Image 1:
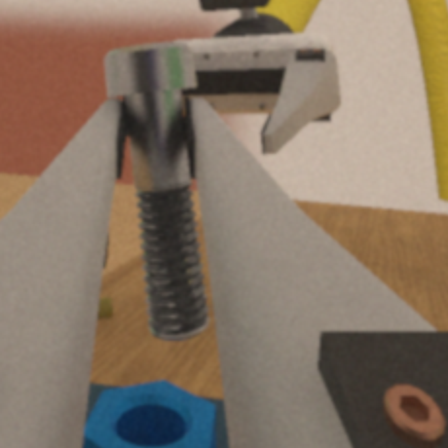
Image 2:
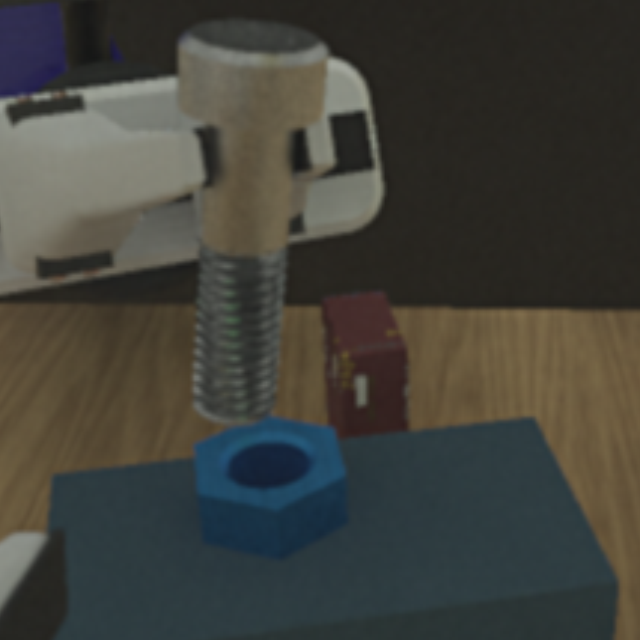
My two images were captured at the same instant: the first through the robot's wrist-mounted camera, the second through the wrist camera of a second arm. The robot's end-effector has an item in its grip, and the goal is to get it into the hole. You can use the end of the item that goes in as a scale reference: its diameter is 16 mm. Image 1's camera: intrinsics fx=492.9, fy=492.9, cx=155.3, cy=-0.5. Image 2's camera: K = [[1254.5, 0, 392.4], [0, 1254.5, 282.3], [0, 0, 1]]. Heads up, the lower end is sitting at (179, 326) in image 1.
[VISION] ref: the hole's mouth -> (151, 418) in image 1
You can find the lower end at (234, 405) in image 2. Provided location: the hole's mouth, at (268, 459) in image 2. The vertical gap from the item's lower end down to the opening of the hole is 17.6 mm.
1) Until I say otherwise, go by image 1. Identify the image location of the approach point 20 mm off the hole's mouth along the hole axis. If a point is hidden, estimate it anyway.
(151, 324)
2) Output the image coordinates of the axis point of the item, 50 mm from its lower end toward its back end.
(156, 125)
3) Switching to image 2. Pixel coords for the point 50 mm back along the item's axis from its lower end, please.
(248, 157)
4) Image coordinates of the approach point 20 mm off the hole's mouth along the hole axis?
(261, 374)
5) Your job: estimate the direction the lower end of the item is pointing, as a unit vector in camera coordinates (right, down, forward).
[-0.10, 0.90, 0.42]
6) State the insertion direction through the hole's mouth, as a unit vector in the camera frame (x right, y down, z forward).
[0.02, 0.89, 0.46]
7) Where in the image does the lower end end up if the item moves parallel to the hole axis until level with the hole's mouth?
(241, 480)
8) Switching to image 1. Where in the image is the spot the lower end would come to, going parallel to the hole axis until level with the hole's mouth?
(179, 406)
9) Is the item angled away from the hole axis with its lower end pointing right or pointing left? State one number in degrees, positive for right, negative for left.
+7
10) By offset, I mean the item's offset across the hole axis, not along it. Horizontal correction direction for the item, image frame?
left
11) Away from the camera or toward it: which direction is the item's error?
Away from the camera.
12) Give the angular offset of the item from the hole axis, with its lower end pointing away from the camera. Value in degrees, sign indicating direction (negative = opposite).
0
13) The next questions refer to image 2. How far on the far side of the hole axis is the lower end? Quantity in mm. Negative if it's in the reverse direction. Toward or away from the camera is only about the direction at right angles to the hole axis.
-6
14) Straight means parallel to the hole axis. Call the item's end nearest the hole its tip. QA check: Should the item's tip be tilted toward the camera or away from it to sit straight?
The tip should be tilted 2° away from the camera.
